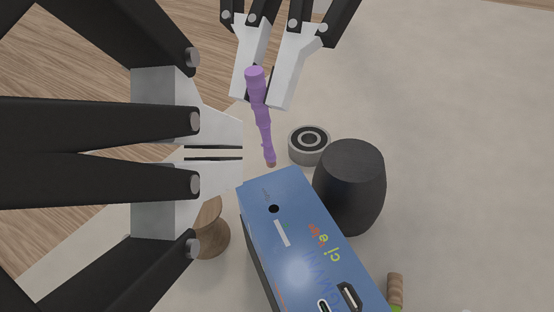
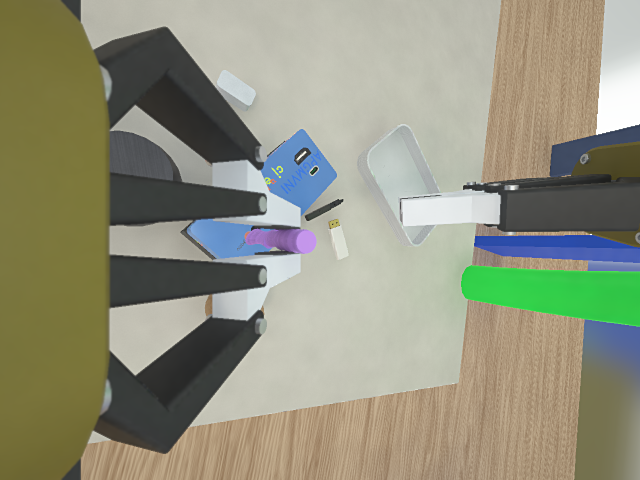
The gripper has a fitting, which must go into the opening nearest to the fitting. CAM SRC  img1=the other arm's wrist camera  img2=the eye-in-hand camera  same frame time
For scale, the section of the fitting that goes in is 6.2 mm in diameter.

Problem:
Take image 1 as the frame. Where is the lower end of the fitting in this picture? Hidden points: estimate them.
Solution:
(271, 164)

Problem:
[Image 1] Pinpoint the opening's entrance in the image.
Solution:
(273, 208)

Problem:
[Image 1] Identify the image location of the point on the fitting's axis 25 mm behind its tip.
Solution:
(265, 135)

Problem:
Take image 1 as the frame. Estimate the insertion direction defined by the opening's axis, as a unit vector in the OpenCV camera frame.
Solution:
[0.05, 0.71, 0.70]

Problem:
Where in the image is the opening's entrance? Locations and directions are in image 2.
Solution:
(255, 229)

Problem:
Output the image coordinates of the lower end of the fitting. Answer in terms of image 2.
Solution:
(249, 236)

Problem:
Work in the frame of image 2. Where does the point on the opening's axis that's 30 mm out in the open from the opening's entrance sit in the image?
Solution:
(270, 228)

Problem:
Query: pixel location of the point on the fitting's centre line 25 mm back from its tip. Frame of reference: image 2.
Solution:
(265, 237)

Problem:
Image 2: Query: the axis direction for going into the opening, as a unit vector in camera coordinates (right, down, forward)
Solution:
[-0.54, 0.00, 0.84]

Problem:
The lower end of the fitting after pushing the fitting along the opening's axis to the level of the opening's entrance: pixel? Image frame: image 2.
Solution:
(238, 236)

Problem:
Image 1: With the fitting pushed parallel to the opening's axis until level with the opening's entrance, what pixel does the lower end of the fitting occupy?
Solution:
(274, 192)

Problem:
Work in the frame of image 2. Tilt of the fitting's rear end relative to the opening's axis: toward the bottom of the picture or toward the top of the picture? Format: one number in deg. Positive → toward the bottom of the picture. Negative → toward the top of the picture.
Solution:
2

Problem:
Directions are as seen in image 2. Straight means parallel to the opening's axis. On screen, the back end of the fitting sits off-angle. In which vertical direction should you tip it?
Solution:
Up

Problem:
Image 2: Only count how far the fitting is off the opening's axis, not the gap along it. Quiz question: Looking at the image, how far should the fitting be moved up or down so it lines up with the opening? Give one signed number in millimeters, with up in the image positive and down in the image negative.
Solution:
+5.0 mm

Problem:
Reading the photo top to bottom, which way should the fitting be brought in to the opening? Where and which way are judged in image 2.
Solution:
Toward the top

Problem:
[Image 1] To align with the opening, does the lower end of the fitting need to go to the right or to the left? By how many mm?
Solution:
1.3 mm left
